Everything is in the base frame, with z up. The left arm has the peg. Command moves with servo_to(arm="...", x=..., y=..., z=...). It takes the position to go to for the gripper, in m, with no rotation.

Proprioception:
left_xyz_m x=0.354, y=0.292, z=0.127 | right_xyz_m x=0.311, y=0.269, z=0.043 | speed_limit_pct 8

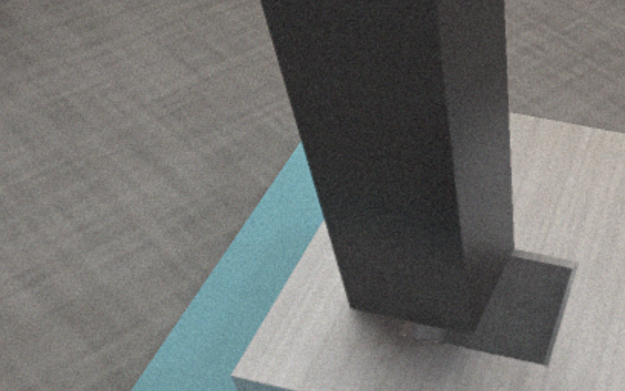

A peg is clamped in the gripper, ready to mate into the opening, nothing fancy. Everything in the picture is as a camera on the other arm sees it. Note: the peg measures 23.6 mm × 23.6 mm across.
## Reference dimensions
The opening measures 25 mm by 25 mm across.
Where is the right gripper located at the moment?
x=0.311, y=0.269, z=0.043

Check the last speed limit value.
8%

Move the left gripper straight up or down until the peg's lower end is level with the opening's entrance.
servo_to(arm="left", x=0.354, y=0.292, z=0.126)
